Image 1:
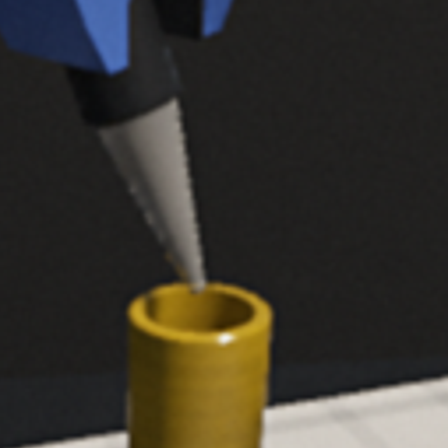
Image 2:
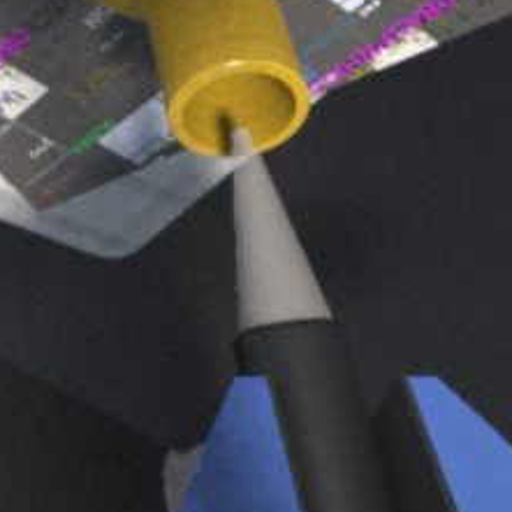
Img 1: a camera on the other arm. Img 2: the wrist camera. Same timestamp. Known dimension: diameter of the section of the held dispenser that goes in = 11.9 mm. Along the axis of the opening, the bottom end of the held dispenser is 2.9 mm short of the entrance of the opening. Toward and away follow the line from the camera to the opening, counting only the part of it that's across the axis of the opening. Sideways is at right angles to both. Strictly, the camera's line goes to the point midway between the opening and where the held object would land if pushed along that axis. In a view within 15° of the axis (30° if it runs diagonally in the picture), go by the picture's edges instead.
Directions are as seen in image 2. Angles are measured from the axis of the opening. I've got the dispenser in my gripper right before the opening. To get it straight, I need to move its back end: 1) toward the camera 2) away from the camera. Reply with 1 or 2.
1

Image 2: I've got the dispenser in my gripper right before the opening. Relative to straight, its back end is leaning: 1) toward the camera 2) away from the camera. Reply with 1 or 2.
2

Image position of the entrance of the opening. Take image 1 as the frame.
[199, 310]

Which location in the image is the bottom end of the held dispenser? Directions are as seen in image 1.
[196, 290]

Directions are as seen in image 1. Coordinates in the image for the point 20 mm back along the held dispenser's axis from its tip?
[152, 161]

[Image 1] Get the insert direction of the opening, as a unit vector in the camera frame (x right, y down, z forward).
[0.02, 0.87, 0.49]

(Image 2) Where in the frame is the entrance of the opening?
[238, 112]

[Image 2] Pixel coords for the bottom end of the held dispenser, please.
[240, 131]

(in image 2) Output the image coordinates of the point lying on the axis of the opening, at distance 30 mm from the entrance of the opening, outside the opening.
[287, 292]

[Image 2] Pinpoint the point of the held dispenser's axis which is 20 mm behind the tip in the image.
[272, 271]

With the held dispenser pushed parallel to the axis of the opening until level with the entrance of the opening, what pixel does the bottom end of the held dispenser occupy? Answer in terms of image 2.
[236, 116]

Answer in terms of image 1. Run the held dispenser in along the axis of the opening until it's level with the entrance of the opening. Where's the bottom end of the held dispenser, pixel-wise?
[196, 308]

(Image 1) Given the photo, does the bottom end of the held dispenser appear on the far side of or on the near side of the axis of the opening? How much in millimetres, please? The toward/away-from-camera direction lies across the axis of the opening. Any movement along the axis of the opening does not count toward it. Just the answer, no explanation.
far side, 0.6 mm

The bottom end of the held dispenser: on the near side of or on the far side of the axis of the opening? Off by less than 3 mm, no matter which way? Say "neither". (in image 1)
neither
